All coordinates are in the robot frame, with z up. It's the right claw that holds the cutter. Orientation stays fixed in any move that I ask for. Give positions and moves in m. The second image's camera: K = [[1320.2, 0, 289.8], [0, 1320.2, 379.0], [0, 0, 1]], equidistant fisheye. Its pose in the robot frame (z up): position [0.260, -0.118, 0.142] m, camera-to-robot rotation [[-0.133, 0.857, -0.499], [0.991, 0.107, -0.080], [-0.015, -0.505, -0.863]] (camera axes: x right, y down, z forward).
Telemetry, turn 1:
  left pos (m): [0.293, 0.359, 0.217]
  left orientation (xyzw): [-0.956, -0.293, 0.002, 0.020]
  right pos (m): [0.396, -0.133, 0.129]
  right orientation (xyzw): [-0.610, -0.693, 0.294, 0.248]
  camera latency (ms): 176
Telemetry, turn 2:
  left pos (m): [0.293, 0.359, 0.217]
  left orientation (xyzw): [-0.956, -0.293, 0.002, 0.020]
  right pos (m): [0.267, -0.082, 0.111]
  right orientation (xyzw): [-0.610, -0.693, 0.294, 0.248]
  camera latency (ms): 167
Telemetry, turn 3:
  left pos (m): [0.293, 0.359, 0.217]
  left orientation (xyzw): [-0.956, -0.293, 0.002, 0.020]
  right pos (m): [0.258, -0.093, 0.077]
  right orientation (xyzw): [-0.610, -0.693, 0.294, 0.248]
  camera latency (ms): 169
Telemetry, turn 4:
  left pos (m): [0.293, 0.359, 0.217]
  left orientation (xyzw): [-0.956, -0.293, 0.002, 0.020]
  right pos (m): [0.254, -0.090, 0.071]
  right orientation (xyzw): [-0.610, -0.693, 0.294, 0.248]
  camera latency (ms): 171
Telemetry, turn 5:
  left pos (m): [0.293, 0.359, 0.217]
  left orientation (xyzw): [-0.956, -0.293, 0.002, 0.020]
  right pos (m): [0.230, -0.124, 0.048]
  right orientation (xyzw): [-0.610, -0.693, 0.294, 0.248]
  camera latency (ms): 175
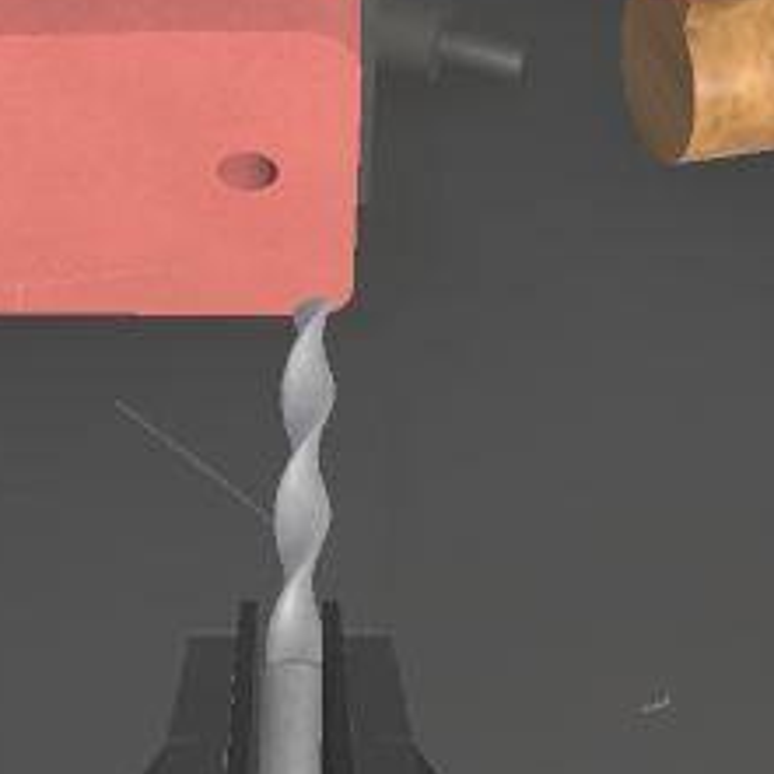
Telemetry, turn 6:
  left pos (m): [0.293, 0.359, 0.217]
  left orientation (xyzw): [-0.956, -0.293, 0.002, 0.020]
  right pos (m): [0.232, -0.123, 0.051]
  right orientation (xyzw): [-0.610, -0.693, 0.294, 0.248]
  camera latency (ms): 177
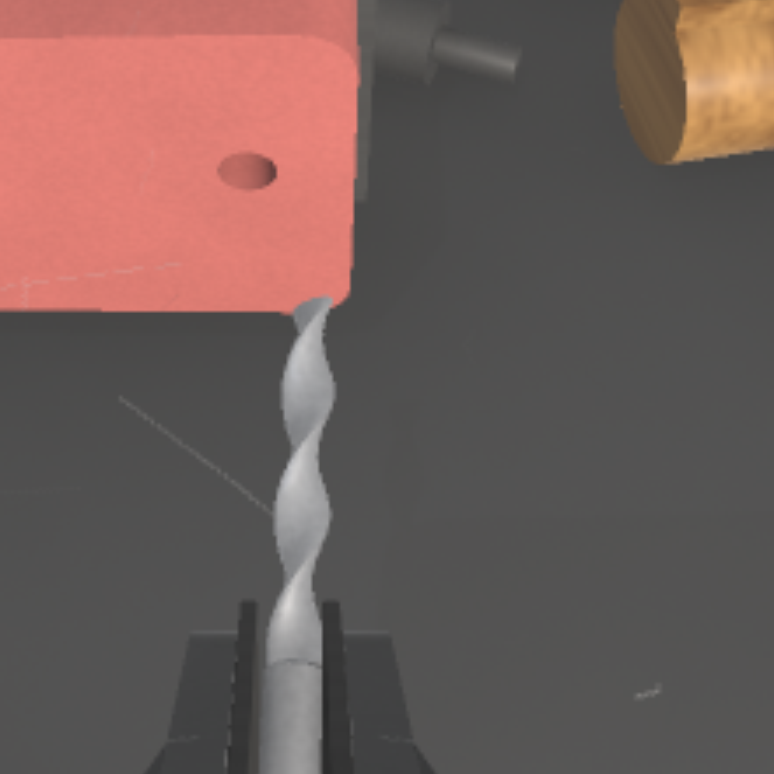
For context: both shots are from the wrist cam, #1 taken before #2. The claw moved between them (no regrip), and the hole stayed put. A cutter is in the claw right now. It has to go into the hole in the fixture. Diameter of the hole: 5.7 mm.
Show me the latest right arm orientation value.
[-0.610, -0.693, 0.294, 0.248]
